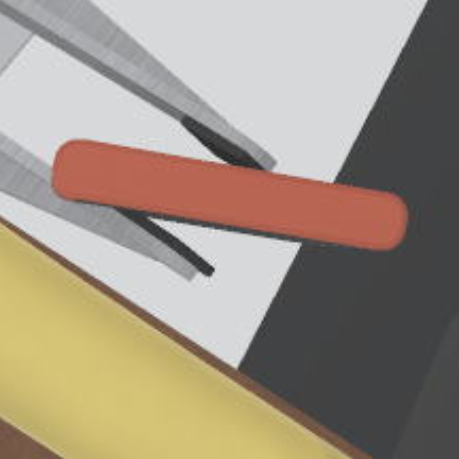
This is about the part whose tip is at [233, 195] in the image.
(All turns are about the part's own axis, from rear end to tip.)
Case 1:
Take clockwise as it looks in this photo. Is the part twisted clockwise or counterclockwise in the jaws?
Counterclockwise
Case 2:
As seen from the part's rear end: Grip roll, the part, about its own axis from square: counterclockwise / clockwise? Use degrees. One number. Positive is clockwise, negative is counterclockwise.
26
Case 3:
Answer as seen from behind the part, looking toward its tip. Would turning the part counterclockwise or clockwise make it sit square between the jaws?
Counterclockwise
